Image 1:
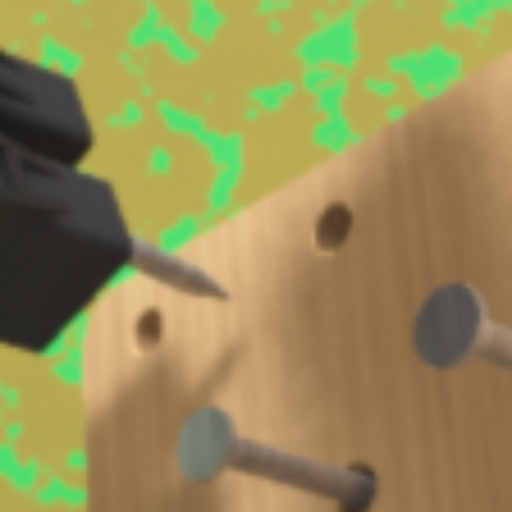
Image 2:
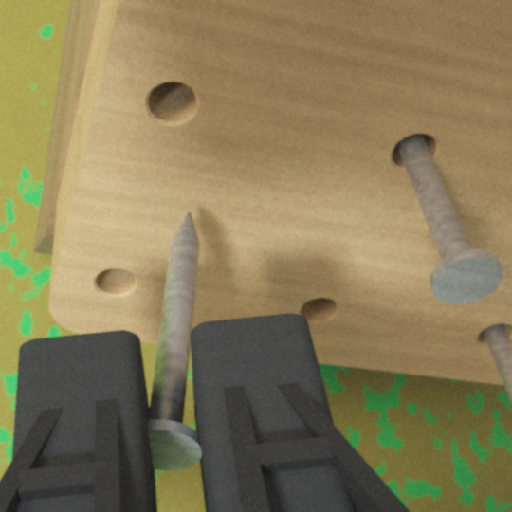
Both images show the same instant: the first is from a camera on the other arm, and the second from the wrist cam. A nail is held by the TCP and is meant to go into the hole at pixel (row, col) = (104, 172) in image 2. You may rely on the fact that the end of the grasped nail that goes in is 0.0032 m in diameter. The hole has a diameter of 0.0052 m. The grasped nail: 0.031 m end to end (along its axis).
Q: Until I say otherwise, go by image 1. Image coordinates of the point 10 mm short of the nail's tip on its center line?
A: (156, 263)
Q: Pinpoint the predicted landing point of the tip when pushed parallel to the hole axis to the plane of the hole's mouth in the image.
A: (258, 309)
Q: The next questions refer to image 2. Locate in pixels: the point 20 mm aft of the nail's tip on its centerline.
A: (173, 353)
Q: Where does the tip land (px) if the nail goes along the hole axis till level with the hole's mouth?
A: (186, 188)
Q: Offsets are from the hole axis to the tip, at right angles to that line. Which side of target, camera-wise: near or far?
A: Far.
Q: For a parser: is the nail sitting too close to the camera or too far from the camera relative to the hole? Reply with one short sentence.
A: It is too far from the camera.
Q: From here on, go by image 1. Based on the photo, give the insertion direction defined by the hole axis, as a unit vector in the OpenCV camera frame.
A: [0.79, 0.23, 0.56]
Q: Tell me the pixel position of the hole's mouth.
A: (330, 227)
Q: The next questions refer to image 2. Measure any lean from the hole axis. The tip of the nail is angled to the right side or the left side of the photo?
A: It is angled to the right side.
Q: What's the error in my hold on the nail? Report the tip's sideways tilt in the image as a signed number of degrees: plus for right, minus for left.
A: 8°
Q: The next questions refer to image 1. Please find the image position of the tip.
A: (229, 298)
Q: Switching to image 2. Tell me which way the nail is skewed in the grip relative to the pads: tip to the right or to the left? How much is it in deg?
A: Right, 10°
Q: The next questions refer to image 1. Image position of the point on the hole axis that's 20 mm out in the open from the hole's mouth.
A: (188, 169)
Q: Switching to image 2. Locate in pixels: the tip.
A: (189, 213)
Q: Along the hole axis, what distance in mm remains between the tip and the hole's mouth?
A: 4.3 mm
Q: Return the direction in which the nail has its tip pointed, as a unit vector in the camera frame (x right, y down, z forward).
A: [0.06, -0.72, 0.69]
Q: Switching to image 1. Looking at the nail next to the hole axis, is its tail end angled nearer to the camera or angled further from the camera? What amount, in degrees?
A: Further, 7°
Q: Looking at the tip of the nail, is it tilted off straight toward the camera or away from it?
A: Toward
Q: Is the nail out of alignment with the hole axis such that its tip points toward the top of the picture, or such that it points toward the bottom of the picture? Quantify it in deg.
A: Down, 5°
